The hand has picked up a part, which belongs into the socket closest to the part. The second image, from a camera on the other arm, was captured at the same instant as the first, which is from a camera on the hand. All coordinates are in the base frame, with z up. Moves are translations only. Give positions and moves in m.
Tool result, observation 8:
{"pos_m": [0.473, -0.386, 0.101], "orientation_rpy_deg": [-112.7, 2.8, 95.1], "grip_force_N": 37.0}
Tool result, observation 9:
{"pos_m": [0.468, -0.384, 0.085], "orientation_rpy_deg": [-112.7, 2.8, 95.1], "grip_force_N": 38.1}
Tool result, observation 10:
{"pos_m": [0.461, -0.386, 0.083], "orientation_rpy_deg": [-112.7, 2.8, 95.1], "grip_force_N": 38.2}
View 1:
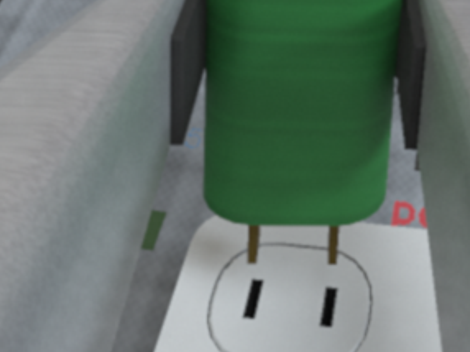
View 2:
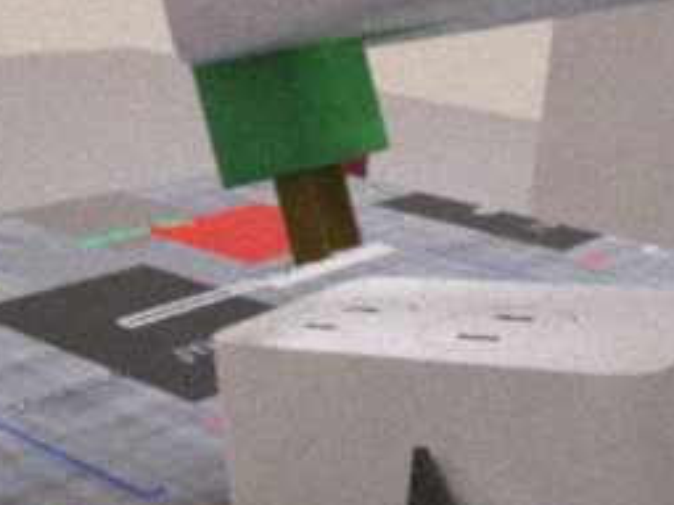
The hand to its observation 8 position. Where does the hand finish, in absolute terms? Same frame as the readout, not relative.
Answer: [0.473, -0.386, 0.101]
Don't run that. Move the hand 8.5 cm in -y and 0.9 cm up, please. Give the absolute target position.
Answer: [0.461, -0.471, 0.092]
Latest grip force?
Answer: 38.2 N
